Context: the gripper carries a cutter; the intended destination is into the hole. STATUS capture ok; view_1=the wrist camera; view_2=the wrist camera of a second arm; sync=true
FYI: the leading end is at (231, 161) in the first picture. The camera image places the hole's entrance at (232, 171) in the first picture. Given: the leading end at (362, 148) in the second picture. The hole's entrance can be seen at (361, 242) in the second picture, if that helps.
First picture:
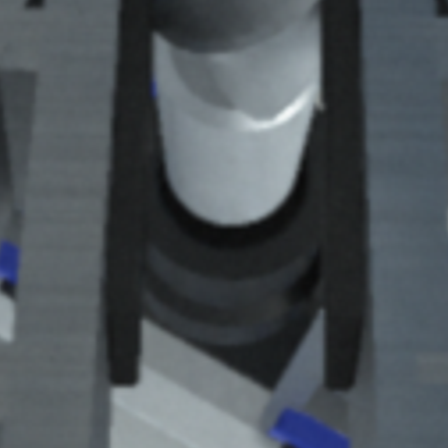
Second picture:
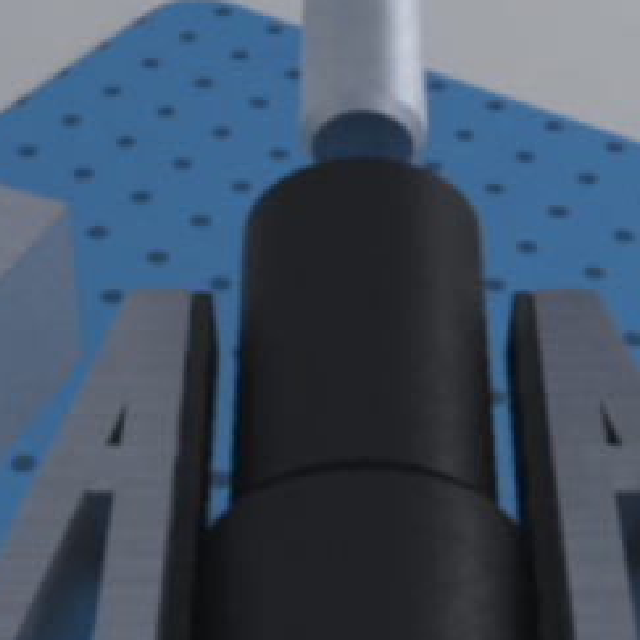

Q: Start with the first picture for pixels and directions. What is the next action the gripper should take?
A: It's lined up and straight, so slide it straight in.
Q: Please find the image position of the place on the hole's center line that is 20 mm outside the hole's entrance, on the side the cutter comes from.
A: (235, 127)
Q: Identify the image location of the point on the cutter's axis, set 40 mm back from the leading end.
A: (239, 46)
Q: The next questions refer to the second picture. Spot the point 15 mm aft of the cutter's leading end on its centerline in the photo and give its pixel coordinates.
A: (361, 12)
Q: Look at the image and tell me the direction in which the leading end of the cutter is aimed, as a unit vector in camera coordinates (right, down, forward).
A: [0.00, 0.80, -0.60]
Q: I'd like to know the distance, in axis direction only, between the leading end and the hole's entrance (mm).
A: 8.7 mm
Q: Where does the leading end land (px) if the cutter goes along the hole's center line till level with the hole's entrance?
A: (363, 236)
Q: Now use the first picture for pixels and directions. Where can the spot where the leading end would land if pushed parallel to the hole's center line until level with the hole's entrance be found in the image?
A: (230, 178)
